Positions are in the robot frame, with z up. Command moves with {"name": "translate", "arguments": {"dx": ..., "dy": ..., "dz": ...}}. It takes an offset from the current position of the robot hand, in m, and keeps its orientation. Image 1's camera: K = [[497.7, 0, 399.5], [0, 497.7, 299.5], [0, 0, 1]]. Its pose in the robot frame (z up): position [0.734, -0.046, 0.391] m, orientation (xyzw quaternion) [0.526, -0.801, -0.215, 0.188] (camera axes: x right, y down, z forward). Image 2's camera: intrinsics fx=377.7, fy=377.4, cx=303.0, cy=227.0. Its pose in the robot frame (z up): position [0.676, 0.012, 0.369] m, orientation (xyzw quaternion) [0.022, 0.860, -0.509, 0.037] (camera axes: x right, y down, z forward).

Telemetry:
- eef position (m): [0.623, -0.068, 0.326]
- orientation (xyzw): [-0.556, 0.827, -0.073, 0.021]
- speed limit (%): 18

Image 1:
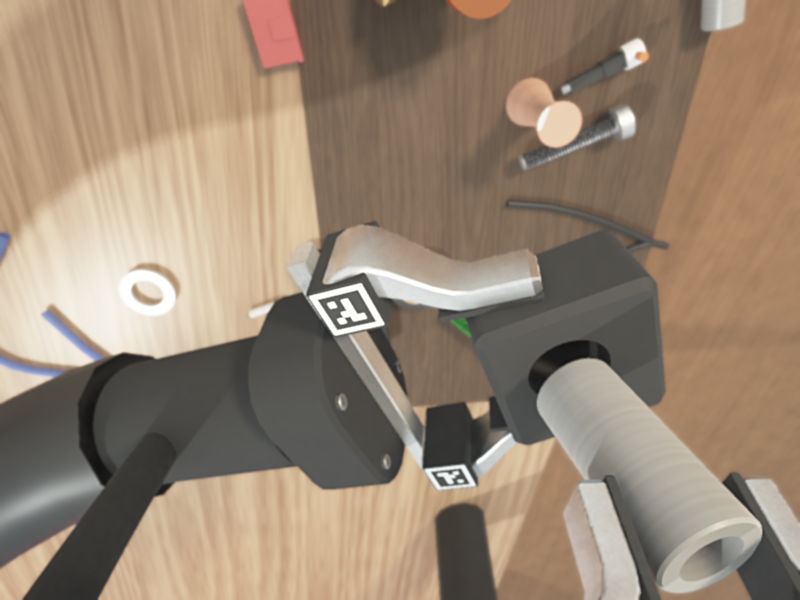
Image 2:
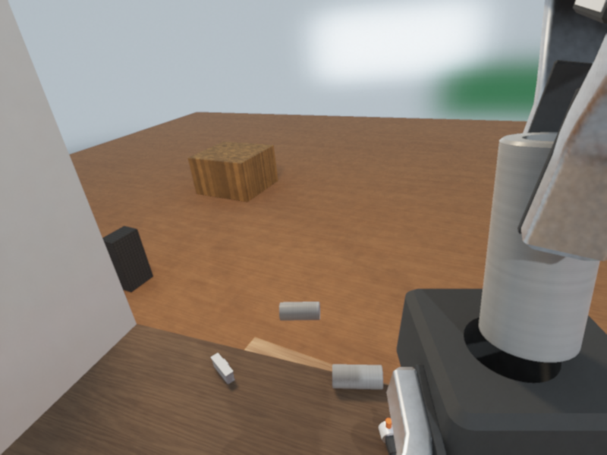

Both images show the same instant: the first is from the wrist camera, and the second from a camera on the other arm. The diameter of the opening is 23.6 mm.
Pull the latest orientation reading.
[-0.556, 0.827, -0.073, 0.021]
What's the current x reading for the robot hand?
0.623 m
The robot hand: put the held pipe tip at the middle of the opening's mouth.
{"name": "translate", "arguments": {"dx": 0.003, "dy": -0.001, "dz": -0.005}}
